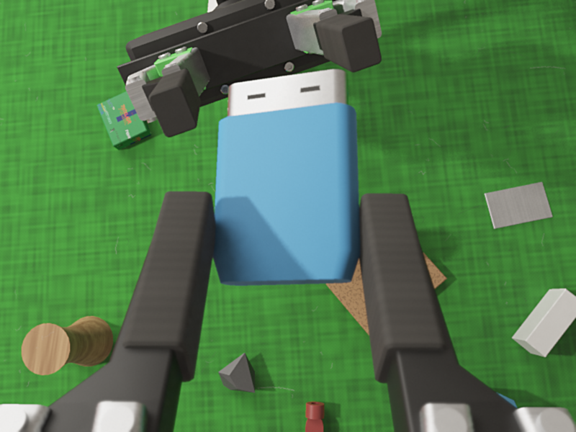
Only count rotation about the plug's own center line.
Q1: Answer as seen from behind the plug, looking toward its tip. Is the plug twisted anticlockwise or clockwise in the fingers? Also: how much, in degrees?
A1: anticlockwise, 16 degrees
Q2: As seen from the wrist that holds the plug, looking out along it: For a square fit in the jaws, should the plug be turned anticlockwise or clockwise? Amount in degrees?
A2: clockwise, 16 degrees
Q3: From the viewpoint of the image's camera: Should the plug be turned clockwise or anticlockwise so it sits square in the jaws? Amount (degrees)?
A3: clockwise, 16 degrees
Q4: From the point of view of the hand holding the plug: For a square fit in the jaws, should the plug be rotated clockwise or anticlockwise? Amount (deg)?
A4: clockwise, 16 degrees
